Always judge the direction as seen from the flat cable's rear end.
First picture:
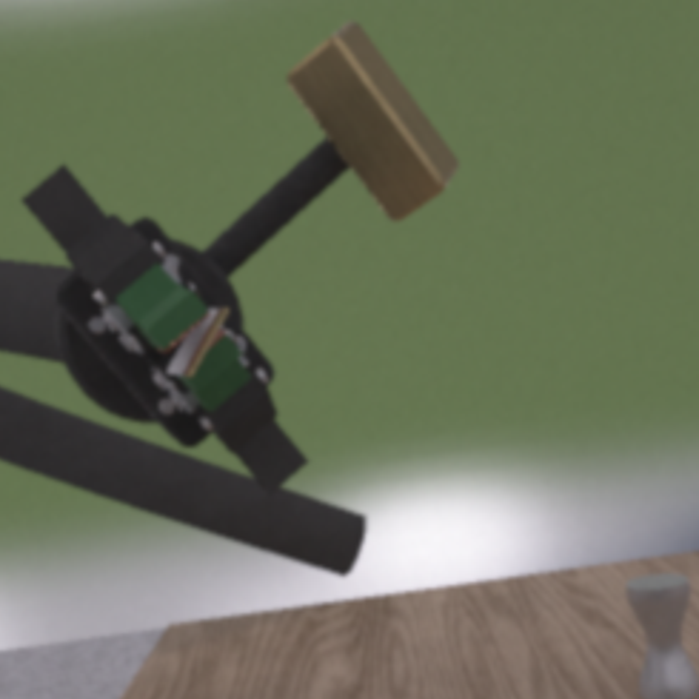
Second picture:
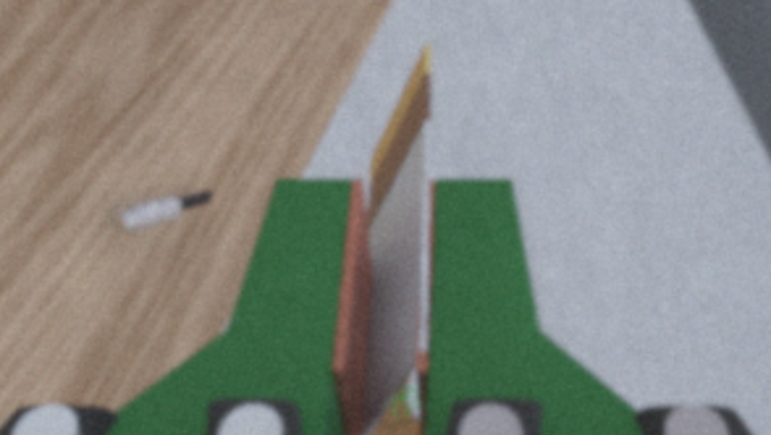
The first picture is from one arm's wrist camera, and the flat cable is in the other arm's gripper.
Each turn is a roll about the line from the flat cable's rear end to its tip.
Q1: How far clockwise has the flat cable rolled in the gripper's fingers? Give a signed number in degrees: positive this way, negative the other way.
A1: 20

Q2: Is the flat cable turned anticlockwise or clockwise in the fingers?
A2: Clockwise

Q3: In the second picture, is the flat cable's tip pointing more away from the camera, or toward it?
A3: Away
